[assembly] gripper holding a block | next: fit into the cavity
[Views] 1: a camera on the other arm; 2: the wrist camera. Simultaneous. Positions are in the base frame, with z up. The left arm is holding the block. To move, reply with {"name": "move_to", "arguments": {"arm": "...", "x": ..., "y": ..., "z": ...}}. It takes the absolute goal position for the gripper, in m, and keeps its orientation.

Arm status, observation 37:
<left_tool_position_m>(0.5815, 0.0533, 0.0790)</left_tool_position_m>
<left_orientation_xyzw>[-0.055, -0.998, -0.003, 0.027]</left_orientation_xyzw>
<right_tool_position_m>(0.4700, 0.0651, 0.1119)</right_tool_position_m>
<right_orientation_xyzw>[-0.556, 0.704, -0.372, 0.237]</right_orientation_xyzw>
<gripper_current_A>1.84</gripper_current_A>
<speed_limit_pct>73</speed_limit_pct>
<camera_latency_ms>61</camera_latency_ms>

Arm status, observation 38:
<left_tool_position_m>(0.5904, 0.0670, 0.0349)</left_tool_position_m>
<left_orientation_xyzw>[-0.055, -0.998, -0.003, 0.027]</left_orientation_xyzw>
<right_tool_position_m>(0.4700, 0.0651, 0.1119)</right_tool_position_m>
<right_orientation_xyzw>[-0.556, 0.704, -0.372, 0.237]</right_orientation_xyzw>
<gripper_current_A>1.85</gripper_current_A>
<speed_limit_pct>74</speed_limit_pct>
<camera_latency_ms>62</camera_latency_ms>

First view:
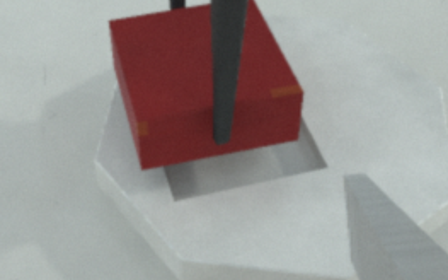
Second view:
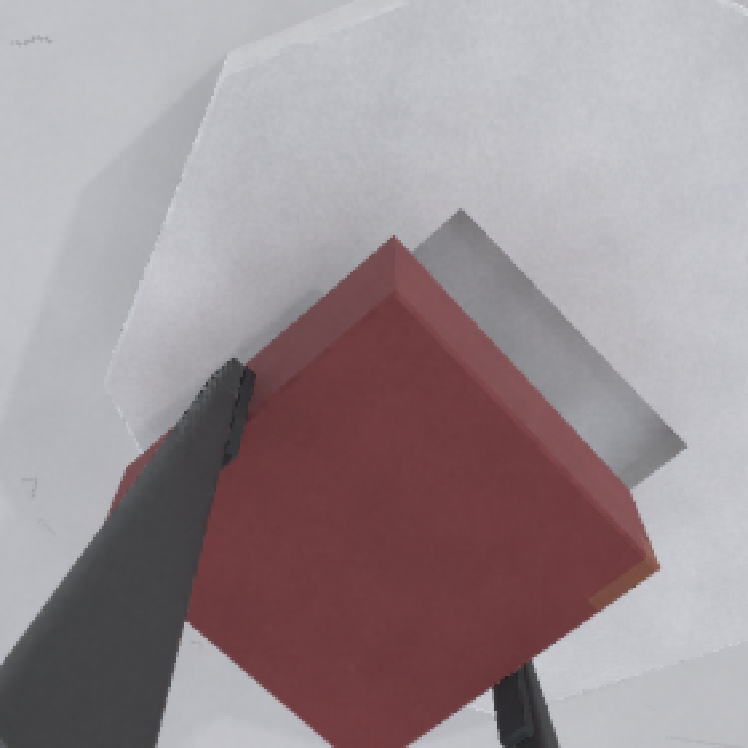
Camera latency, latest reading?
62 ms
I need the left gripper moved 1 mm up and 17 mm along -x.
{"name": "move_to", "arguments": {"arm": "left", "x": 0.5734, "y": 0.0670, "z": 0.0359}}
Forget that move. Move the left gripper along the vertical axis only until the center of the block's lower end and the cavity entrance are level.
{"name": "move_to", "arguments": {"arm": "left", "x": 0.5904, "y": 0.0670, "z": 0.0263}}
